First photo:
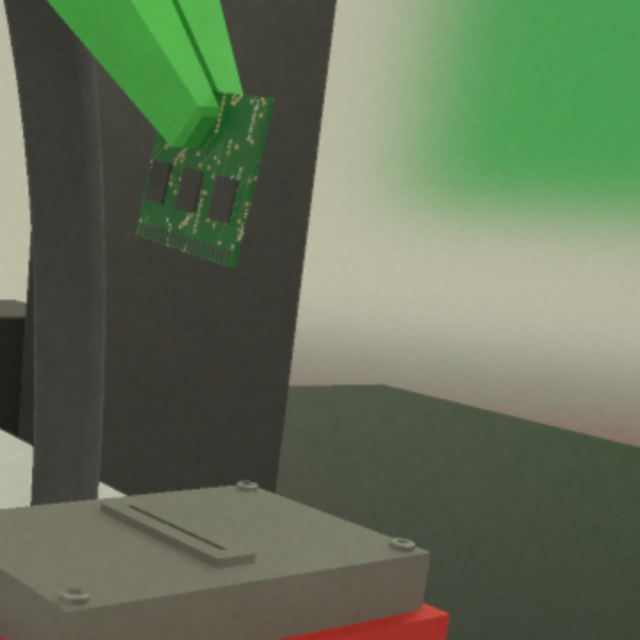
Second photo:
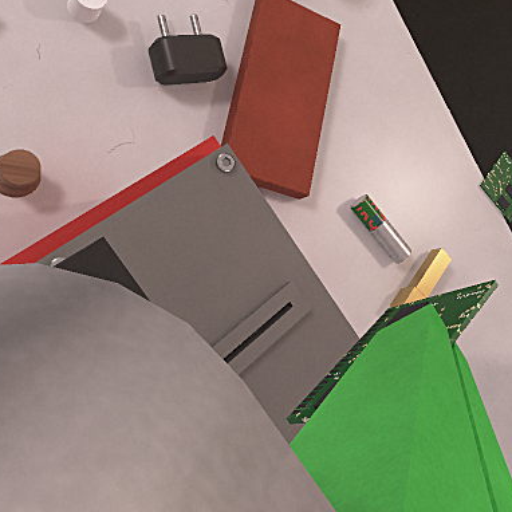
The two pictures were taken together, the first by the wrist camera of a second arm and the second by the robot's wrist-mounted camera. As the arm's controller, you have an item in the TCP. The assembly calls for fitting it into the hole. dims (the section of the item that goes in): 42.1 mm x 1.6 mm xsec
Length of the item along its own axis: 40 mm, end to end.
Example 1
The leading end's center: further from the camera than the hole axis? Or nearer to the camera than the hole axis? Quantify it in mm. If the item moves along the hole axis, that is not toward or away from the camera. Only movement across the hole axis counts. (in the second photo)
5 mm nearer

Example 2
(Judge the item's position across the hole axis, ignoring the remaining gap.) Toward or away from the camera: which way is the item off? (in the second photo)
Toward the camera

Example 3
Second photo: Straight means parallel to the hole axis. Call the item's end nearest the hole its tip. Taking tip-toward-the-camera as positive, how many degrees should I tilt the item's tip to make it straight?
-4.0 degrees

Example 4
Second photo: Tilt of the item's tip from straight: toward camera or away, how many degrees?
Toward, 4.0°

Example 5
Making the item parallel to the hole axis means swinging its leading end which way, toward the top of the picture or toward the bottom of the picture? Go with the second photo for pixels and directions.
up

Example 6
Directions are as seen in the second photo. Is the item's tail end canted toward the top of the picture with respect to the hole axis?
yes

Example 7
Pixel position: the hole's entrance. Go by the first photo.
(173, 526)

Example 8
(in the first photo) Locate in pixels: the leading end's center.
(182, 250)

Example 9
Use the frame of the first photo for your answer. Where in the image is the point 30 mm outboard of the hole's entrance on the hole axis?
(184, 419)

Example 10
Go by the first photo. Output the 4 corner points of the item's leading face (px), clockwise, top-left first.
(136, 235), (140, 235), (234, 268), (229, 267)

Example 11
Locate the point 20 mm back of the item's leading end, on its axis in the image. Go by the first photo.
(199, 173)

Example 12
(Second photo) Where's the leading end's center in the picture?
(342, 361)

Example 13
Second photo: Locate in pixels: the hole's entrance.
(246, 342)

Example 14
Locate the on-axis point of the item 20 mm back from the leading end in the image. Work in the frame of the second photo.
(392, 351)

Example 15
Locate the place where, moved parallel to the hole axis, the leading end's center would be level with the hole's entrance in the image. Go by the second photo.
(230, 357)

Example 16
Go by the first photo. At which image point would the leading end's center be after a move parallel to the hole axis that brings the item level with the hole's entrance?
(156, 518)

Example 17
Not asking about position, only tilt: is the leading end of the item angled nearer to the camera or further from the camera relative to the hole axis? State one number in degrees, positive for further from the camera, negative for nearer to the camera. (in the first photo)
4.3
